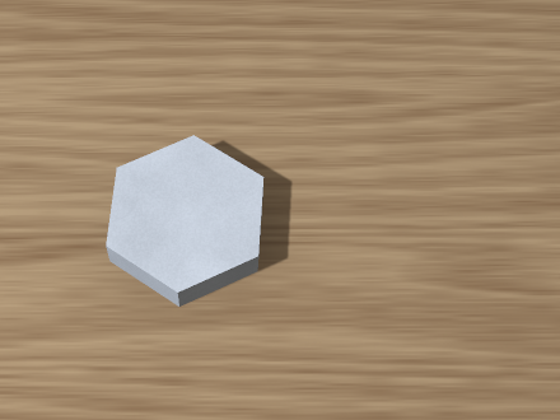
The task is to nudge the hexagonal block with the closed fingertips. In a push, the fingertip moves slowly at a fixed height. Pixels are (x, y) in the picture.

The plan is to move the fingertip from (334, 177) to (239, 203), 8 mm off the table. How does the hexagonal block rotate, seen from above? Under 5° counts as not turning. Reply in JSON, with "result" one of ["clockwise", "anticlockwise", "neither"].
{"result": "neither"}
